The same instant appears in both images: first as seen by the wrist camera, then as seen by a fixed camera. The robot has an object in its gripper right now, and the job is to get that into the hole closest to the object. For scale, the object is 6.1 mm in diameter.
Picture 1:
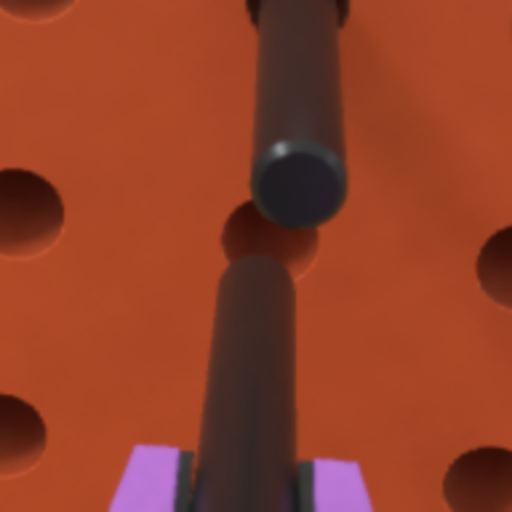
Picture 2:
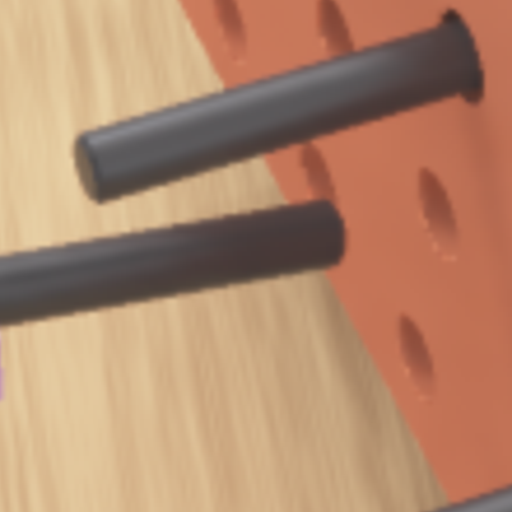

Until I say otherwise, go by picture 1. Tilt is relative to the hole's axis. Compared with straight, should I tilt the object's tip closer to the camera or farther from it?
Closer to the camera.
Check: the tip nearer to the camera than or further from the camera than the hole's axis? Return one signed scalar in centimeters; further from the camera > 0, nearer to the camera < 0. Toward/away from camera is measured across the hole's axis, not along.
-0.07
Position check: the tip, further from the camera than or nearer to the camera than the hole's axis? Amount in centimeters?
nearer, 0.07 cm
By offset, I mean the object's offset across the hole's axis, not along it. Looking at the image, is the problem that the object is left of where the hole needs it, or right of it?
It's left of it.
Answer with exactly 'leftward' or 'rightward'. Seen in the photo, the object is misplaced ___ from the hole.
leftward
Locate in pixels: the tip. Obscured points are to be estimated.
(256, 290)
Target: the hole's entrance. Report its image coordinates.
(270, 241)
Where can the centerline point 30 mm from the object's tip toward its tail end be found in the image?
(247, 453)
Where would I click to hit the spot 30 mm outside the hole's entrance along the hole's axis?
(264, 453)
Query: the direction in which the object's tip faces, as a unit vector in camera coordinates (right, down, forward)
[0.04, -0.10, 0.99]
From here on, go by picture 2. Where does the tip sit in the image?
(333, 232)
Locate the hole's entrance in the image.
(437, 214)
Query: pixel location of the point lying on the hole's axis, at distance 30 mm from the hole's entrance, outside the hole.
(118, 313)
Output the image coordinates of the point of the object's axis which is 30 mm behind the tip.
(14, 289)
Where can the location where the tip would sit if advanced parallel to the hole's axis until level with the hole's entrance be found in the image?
(432, 201)
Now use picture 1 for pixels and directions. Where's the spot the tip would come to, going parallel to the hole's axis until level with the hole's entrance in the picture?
(258, 233)
